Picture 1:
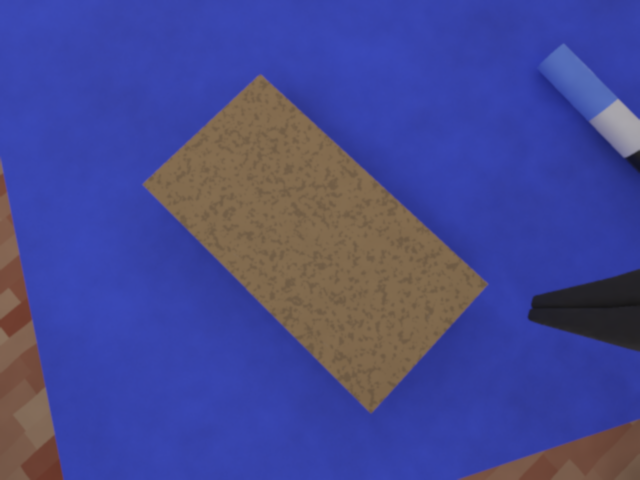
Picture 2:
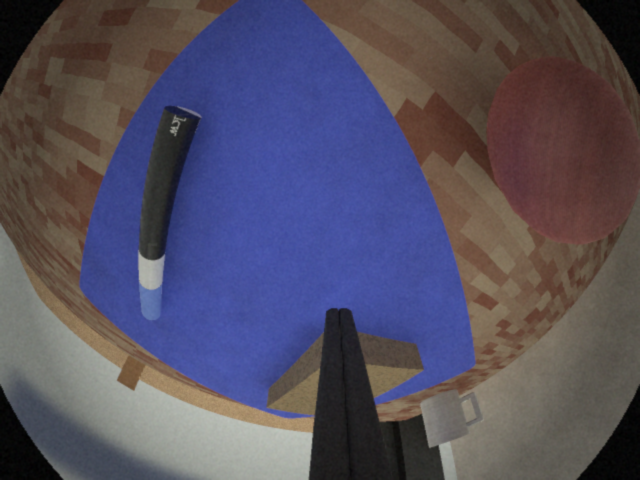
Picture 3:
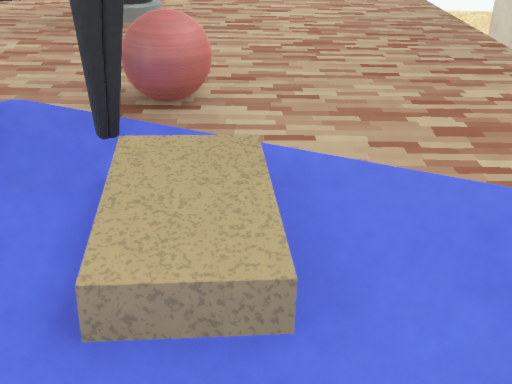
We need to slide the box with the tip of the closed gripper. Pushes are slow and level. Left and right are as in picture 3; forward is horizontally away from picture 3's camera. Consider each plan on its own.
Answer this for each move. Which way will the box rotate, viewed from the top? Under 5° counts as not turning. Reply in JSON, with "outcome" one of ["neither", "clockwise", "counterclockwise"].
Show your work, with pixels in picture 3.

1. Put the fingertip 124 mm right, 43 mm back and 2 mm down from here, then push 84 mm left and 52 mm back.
Center of mass: (189, 215)
Path: (317, 172) to (151, 214)
Looking along the push, its line passes 12 mm right of the center of mass.
Pushing on the right turns it counterclockwise.
Answer: {"outcome": "counterclockwise"}

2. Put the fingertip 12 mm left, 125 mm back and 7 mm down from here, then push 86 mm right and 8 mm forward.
Center of mass: (189, 215)
Path: (20, 254) to (219, 248)
Looking along the push, its line passes 22 mm right of the center of mass.
Pushing on the right turns it counterclockwise.
Answer: {"outcome": "counterclockwise"}

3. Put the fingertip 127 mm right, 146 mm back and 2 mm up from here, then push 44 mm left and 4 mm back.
Center of mass: (189, 215)
Path: (349, 269) to (239, 272)
Looking along the push, its line passes 55 mm left of the center of mass.
Pushing on the left turns it clockwise.
Answer: {"outcome": "clockwise"}

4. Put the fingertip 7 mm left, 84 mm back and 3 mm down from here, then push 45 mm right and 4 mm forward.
Center of mass: (189, 215)
Path: (58, 202) to (152, 200)
Looking along the push, its line passes 19 mm left of the center of mass.
Pushing on the left turns it clockwise.
Answer: {"outcome": "clockwise"}

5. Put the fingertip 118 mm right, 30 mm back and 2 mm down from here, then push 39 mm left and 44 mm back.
Center of mass: (189, 215)
Path: (305, 162) to (233, 195)
The line of the push goes through the center of mass.
The fingertip meets that side 43° from head-on, so it slides along it, and the force ends up right of the center of mass.
That turns it counterclockwise.
Answer: {"outcome": "counterclockwise"}

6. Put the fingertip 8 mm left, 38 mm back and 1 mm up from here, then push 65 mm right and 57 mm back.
Center of mass: (189, 215)
Path: (78, 159) to (186, 208)
Looking along the push, its line passes 1 mm left of the center of mass.
The fingertip meets that side 46° from head-on, so it slides along it, and the force ends up left of the center of mass.
That turns it clockwise.
Answer: {"outcome": "clockwise"}
